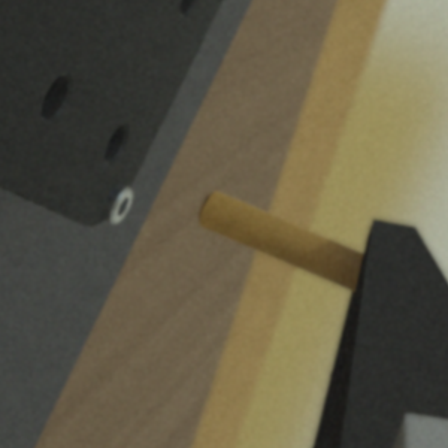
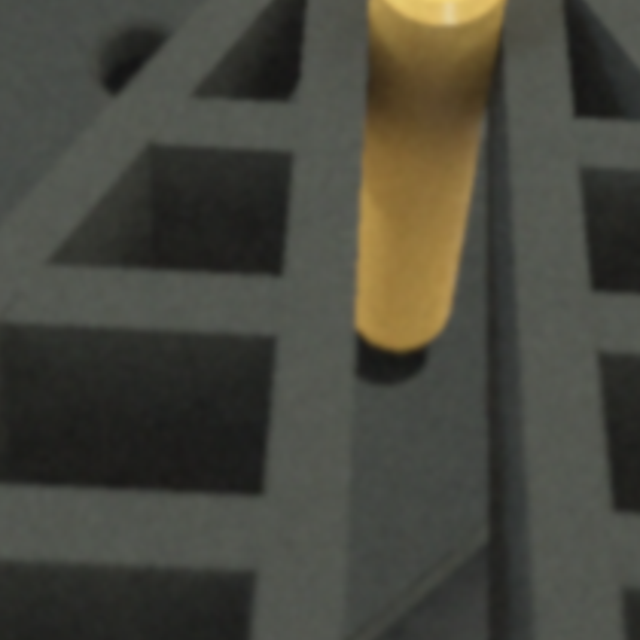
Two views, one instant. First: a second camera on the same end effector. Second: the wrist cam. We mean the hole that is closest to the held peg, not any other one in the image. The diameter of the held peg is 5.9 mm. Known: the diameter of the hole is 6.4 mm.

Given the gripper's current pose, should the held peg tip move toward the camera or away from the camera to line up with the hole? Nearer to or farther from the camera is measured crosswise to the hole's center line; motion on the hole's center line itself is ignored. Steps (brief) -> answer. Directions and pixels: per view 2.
View 2: tip at (398, 305), hole at (385, 338)
View 1: tip at (205, 207), hole at (117, 144)
Let g be the gap along the axis, d the offset away from view 2's camera, and s the offset to the right in view 2
s ≈ 0.6 mm
In view 2 it looks 2.0 mm out along the axis: 0.37 g + 0.93 d - 0.01 s = 2.0
In view 1 it looks 16.0 mm out along the axis: 0.93 g + 0.28 d + 0.22 s = 16.0
Solving: g = 18.6 mm, d = -5.3 mm
=> Away
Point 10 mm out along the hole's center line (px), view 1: (172, 167)
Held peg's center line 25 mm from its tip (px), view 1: (353, 270)
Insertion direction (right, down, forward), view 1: [-0.92, -0.37, 0.14]
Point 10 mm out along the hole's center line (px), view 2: (391, 279)
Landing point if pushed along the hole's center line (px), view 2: (385, 413)
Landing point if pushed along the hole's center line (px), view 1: (99, 161)
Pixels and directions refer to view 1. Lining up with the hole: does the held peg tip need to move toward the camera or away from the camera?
Away
